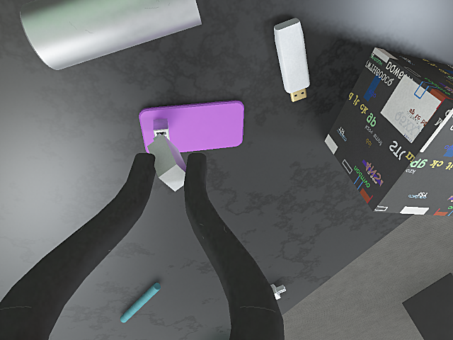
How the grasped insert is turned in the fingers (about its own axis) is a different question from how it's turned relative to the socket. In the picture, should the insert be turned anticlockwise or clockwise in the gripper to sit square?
clockwise
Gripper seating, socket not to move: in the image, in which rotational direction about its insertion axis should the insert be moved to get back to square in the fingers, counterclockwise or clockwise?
Clockwise
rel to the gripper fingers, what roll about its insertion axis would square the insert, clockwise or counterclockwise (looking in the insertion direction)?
clockwise
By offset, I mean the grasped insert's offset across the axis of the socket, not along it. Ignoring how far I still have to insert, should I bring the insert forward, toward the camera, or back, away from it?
I should bring it back.
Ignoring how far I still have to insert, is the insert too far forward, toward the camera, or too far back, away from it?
It's too far forward.
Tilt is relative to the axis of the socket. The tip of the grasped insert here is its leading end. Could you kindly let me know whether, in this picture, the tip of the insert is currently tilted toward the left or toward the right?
The tip is tilted toward the left.
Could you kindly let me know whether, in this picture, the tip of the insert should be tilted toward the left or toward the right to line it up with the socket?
The tip should be tilted toward the right.
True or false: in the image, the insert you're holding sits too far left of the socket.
True
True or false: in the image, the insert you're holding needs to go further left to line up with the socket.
False
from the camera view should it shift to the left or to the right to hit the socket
to the right
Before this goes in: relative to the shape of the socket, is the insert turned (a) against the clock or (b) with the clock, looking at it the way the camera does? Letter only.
a
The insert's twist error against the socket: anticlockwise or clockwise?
The twist error is anticlockwise.
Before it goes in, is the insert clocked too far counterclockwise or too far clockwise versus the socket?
counterclockwise
